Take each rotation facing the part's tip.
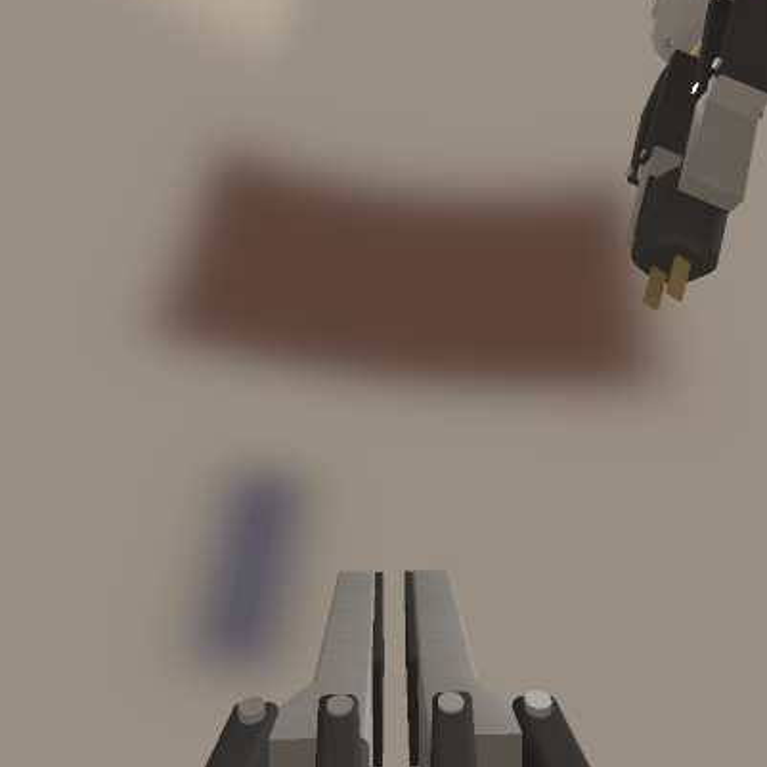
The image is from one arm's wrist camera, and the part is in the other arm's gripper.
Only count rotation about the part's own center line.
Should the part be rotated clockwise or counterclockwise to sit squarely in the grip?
counterclockwise
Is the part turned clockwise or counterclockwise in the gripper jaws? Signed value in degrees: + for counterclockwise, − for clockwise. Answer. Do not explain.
-13
